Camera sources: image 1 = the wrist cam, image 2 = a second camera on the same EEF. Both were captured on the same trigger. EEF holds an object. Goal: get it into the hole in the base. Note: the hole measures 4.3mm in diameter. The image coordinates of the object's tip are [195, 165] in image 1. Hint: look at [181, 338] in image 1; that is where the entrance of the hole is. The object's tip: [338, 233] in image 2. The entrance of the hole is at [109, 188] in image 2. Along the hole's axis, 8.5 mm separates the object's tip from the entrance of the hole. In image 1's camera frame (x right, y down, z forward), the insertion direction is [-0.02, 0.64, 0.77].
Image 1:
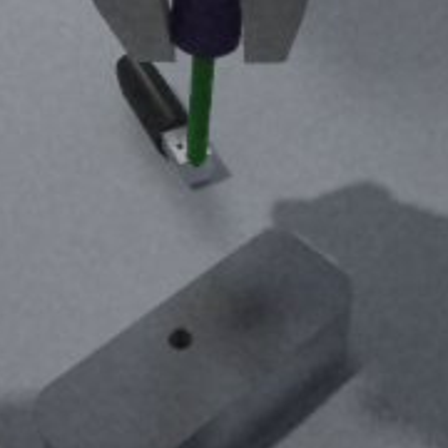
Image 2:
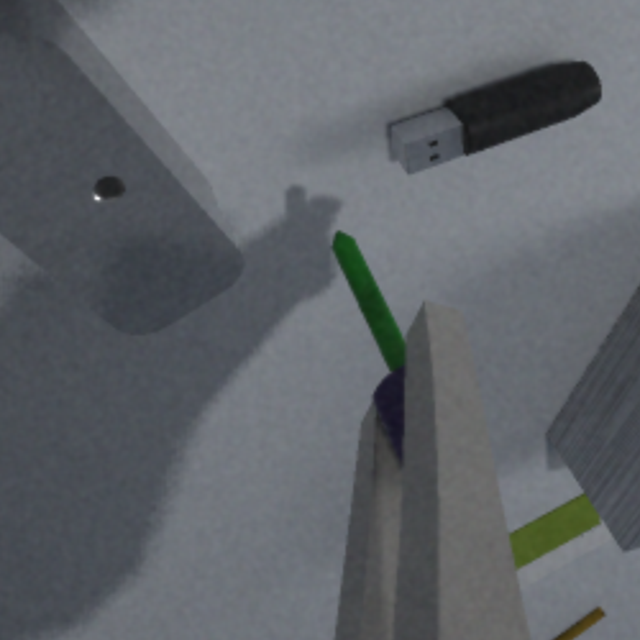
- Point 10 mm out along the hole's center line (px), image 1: [176, 304]
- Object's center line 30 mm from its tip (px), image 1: [205, 36]
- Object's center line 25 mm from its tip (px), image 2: [397, 356]
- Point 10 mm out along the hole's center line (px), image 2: [124, 232]
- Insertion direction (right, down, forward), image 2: [-0.42, -0.65, 0.64]
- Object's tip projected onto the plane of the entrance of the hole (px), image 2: [319, 200]
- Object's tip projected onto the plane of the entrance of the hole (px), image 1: [198, 196]

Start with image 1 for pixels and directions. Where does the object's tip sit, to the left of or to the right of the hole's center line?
Right

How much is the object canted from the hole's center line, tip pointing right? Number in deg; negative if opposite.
-7

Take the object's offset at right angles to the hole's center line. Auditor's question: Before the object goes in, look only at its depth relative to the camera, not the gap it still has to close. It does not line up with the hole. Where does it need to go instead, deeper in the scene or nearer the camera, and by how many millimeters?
Nearer the camera, 34.9 mm

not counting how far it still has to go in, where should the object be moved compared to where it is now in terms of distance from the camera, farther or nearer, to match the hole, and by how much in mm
nearer, 34.9 mm

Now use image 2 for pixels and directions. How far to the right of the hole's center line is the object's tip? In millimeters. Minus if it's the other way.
28.8

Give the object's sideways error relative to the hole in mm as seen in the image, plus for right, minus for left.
+28.8 mm

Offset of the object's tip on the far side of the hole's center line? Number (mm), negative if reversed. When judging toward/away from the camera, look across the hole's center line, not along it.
20.6
